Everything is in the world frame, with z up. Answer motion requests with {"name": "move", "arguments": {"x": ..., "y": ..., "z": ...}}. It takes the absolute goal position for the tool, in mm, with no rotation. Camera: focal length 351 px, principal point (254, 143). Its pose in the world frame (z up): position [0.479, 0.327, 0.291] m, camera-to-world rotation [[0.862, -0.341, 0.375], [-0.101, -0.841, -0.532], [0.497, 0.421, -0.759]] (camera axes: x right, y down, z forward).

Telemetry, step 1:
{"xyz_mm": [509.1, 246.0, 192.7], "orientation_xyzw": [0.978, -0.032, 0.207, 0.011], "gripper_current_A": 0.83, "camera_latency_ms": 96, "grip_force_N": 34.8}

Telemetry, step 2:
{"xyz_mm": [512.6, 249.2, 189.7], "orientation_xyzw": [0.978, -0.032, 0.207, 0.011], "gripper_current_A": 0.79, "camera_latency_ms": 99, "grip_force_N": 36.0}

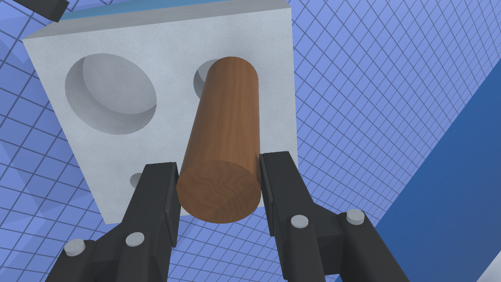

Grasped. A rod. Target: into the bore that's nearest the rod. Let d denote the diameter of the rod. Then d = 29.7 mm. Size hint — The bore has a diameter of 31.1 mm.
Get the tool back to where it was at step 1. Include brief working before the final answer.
Now at [512.6, 249.2, 189.7]
Move by [-3.5, -3.2, 3.0]
x: 512.6 - 3.5 = 509.1
y: 249.2 - 3.2 = 246.0
z: 189.7 + 3.0 = 192.7
So: {"name": "move", "arguments": {"x": 509.1, "y": 246.0, "z": 192.7}}

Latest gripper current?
0.79 A

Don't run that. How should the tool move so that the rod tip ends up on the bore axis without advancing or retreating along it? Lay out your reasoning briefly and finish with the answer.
Now at [512.6, 249.2, 189.7]
Move by [-7.5, -4.3, -3.8]
x: 512.6 - 7.5 = 505.1
y: 249.2 - 4.3 = 244.9
z: 189.7 - 3.8 = 185.9
So: {"name": "move", "arguments": {"x": 505.1, "y": 244.9, "z": 185.9}}

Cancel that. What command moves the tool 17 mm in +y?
{"name": "move", "arguments": {"x": 512.6, "y": 266.2, "z": 189.7}}
